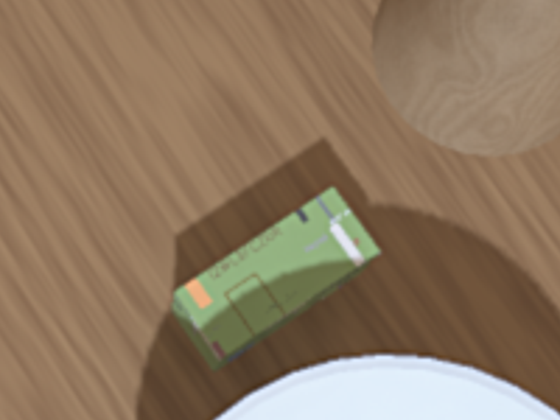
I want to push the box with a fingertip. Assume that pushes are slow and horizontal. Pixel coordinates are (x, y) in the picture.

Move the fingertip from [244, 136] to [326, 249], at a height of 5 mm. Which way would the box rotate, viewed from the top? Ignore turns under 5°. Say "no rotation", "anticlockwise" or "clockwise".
clockwise
